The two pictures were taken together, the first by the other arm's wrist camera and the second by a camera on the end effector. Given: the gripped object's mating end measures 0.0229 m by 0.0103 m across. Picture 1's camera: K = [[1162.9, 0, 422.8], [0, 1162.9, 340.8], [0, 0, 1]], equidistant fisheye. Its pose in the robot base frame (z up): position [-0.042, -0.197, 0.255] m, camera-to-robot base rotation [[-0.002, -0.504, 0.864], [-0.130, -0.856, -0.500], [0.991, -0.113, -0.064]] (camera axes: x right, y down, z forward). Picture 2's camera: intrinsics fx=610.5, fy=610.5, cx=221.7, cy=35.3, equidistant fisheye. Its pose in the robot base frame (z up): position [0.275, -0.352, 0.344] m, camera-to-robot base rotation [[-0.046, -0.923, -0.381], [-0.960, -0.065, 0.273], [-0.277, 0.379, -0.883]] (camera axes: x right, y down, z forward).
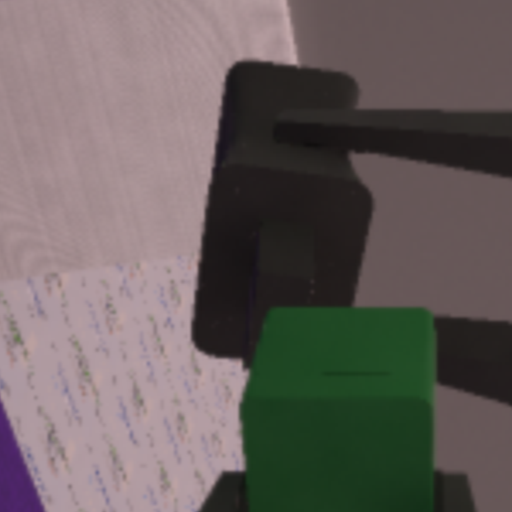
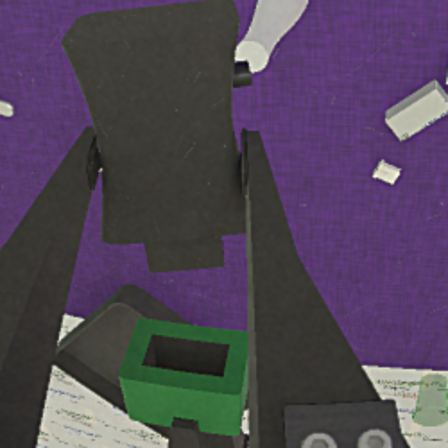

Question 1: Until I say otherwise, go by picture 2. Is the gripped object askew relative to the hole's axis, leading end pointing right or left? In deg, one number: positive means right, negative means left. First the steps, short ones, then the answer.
Leading end at (187, 260)
50 mm back along its center line: (165, 115)
If it were straight, that would be at (179, 125)
The difference has a component of 14.3 px left
At about 3.72 px/mm, that's 14.3 / 3.72 = 3.8 mm
Its tail end leans asin(3.8 / 50) = 4° that way, so its leading end points right
So: 4
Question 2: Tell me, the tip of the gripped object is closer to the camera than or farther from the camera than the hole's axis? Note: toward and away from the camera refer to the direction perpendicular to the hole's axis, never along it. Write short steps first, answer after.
Picture 2: leading end at (187, 260), hole at (186, 355)
Picture 1: leading end at (277, 325), hole at (353, 414)
Let g be the gap along the axis, d the offset away from picture 2's camera, and s the offset to the right in picture 2
s ≈ 2.5 mm
In picture 2 it looks 29.6 mm out along the axis: 0.59 g + 0.81 d - 0.01 s = 29.6
In picture 1 it looks -16.0 mm across the axis (right is positive): -0.99 d - 0.1 s = -16.0
Solving: g = 28.4 mm, d = 15.9 mm
So: Farther
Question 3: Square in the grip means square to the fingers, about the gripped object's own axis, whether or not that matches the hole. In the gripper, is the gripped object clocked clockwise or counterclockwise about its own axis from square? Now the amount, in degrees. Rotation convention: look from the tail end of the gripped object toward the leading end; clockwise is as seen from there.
Counterclockwise, 3°
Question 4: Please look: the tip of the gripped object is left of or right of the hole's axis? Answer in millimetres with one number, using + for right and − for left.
2.5
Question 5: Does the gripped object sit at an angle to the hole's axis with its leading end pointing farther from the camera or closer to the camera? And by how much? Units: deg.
Closer, 8°
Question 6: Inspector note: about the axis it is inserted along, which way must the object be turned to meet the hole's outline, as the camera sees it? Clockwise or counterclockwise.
clockwise
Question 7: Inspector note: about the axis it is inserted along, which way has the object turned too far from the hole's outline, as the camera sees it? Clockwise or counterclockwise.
counterclockwise
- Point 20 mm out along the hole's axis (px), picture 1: (361, 355)
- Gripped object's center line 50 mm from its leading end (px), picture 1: (280, 201)
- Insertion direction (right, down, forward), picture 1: [-0.02, 0.47, -0.88]
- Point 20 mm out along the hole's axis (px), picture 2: (183, 317)
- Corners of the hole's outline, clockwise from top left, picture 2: (151, 333), (229, 344), (223, 377), (141, 365)
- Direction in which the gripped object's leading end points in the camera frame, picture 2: [0.10, 0.95, 0.28]
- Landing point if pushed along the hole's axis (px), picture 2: (191, 318)
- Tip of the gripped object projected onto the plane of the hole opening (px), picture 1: (255, 406)
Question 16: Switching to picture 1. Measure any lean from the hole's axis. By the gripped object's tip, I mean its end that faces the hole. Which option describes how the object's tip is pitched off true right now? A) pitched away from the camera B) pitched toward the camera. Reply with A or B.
A
